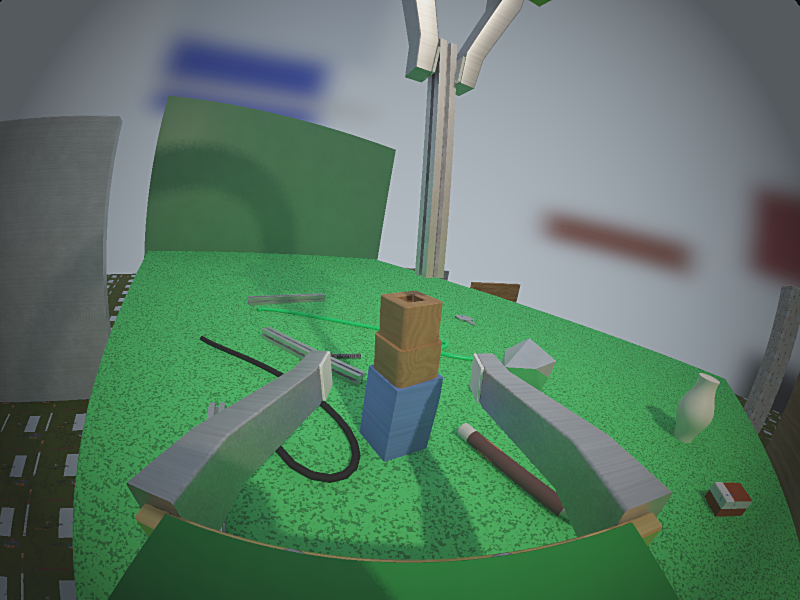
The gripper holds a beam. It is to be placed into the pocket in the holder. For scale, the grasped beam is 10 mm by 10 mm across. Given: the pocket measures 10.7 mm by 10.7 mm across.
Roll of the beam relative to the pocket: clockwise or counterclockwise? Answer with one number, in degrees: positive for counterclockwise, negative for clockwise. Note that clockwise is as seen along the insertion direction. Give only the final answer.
-6
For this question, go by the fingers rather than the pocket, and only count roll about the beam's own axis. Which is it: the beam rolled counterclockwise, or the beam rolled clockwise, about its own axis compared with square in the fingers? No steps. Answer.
Counterclockwise
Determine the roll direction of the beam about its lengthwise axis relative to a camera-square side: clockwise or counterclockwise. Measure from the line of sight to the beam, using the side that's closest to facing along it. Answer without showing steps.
Counterclockwise
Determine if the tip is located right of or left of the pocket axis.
Right
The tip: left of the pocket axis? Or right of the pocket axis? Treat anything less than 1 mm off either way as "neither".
Right
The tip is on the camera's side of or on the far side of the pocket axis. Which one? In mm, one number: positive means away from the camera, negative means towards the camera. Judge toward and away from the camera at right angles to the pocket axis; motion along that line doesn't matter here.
-0.2
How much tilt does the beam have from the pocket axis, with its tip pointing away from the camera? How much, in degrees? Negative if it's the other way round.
-3
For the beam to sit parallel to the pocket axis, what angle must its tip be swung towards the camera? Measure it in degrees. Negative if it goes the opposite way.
-3
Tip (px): [429, 276]
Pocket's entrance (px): [411, 298]
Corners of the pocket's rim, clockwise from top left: [396, 296], [413, 294], [426, 299], [408, 302]
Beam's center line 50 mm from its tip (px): [436, 172]
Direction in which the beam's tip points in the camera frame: [-0.07, 0.97, 0.24]
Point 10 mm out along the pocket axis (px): [413, 278]
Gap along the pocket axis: 11.7 mm
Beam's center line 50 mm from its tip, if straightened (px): [437, 171]
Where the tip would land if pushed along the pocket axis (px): [426, 299]
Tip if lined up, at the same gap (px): [413, 274]
